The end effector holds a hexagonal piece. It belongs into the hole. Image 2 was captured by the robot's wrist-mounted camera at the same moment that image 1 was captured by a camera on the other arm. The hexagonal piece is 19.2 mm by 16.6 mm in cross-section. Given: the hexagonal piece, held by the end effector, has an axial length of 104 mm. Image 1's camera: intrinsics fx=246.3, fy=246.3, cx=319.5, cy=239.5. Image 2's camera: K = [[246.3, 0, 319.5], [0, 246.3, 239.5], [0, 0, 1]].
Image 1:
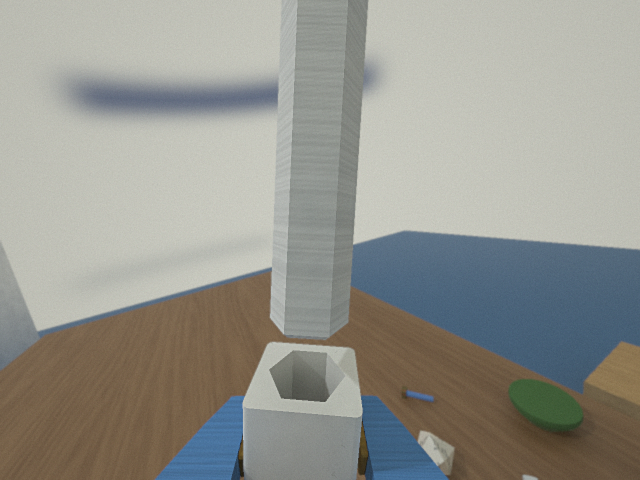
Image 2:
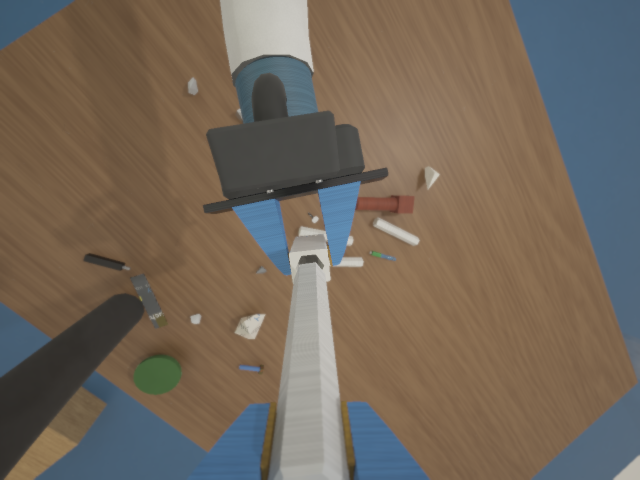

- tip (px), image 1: (308, 324)
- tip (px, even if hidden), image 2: (309, 274)
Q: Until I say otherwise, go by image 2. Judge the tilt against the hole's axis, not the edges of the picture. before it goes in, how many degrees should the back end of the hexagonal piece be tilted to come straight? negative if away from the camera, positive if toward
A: +7°
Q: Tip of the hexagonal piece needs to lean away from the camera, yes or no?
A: Yes
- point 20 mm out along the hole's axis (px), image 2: (309, 278)
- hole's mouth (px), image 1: (307, 372)
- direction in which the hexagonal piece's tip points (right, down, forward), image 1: [-0.05, 1.00, 0.08]
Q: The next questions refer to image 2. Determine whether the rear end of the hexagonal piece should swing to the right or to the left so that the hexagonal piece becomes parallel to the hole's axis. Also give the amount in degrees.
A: left, 1°
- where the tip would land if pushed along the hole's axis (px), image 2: (310, 267)
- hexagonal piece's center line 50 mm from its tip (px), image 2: (309, 329)
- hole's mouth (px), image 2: (309, 267)
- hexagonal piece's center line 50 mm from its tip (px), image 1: (319, 113)
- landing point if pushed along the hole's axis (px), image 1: (306, 371)
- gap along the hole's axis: 13 mm
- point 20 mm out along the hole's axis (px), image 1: (310, 299)
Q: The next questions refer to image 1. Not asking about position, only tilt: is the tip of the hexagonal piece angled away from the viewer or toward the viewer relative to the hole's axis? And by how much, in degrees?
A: toward, 7°
